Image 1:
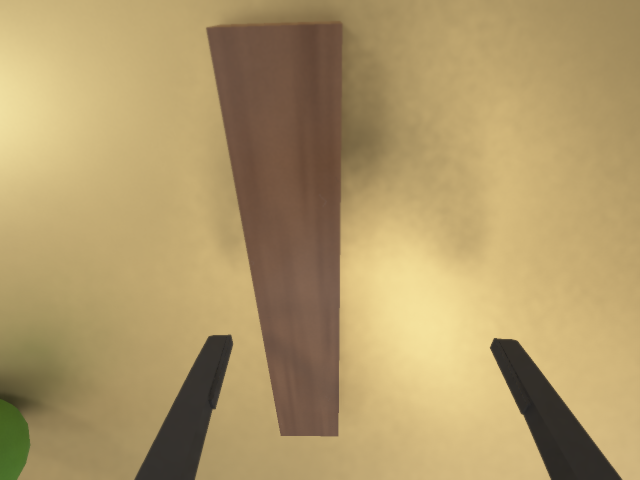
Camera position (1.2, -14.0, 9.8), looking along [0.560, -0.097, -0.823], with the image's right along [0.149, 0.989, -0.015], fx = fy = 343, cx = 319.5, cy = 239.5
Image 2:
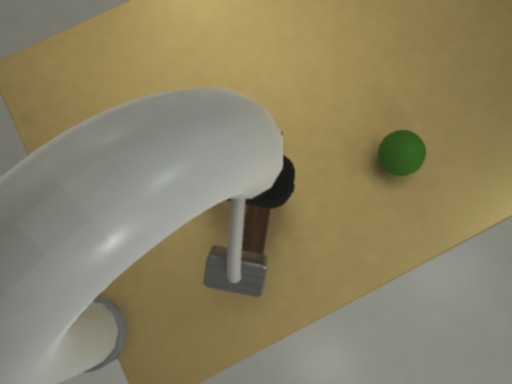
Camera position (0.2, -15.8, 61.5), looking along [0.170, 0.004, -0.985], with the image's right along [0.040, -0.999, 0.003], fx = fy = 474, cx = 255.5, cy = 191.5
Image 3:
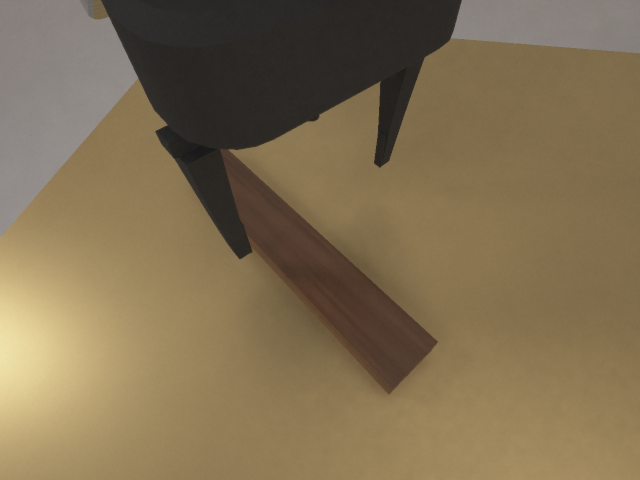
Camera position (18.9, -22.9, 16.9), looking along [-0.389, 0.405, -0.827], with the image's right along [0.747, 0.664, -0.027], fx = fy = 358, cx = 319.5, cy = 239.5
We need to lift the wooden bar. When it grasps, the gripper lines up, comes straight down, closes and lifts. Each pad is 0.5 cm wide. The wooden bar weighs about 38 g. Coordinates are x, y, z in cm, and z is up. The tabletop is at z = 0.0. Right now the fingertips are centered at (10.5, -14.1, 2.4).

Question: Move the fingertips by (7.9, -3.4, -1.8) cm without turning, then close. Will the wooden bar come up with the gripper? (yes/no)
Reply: yes

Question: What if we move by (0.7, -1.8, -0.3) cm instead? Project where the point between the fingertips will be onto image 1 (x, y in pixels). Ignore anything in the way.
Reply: (312, 351)
